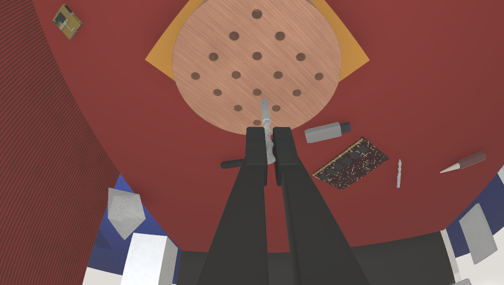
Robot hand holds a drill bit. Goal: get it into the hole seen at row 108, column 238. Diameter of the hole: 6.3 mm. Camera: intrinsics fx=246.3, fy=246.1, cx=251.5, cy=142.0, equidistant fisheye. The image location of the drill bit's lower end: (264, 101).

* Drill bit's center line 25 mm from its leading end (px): (266, 117)
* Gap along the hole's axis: 2 mm
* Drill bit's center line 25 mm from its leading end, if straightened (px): (264, 123)

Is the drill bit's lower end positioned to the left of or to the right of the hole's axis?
Right

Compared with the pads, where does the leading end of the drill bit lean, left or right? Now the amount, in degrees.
0 degrees

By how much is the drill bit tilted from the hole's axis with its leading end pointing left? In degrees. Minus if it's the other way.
+1

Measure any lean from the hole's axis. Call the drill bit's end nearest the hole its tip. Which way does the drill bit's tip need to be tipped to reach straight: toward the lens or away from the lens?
Toward the lens, by 12°.

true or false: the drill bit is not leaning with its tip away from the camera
false

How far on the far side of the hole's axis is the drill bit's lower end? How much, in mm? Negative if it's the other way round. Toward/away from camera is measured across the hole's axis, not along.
-9

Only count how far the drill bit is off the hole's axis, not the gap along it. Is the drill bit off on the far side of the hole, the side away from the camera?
No
